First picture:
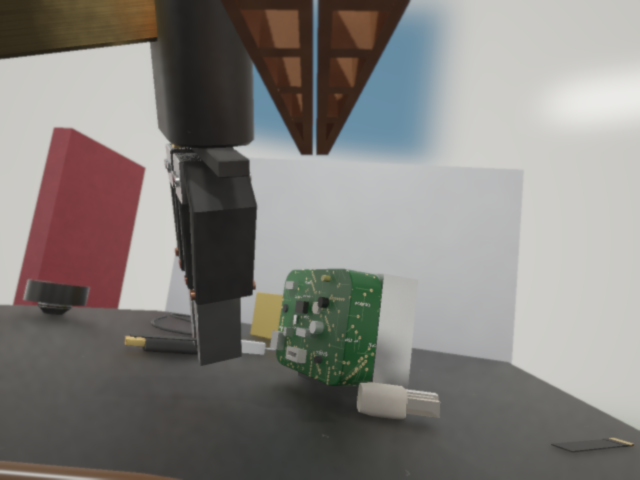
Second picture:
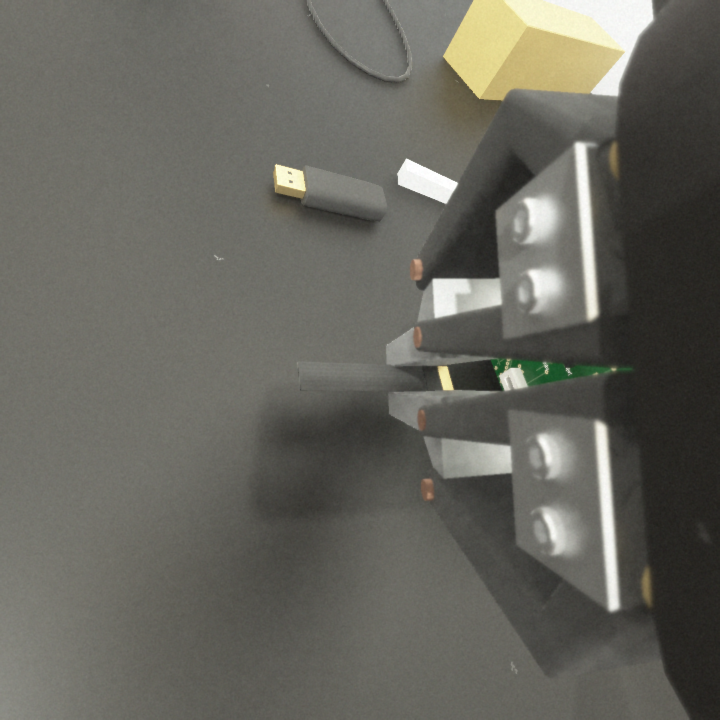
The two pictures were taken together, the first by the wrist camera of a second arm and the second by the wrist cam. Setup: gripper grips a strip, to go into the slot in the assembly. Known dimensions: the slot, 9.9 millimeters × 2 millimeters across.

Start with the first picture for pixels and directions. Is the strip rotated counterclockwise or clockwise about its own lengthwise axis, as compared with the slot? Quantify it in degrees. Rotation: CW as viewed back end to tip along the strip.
Clockwise, 1°
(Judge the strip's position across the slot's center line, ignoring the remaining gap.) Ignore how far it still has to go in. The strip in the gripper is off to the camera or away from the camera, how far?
Away from the camera, 2 mm.
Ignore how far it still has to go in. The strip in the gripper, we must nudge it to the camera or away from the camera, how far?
To the camera, 2 mm.
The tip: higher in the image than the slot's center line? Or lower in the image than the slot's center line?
Higher
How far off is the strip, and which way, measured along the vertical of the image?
4 mm toward the top
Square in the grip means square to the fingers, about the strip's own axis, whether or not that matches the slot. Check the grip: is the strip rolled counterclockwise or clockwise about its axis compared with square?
Counterclockwise
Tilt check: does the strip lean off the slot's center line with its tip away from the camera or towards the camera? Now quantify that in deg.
Towards, 2°
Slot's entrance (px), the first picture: (291, 354)
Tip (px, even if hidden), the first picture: (237, 342)
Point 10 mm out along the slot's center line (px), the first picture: (275, 353)
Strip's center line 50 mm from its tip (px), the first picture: (134, 335)
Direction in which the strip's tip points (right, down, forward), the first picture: [0.88, 0.17, 0.44]
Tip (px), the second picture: (449, 378)
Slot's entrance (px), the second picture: (511, 389)
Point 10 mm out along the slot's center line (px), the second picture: (491, 390)
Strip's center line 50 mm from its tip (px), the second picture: (305, 376)
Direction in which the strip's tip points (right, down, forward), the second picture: [0.90, 0.04, 0.43]
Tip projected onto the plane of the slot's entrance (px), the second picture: (515, 377)
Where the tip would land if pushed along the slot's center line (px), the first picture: (290, 346)
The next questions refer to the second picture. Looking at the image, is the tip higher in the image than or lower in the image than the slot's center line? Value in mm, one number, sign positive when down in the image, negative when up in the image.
-4
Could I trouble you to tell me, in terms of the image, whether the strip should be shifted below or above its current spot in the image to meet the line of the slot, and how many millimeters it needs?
Below, 4 mm
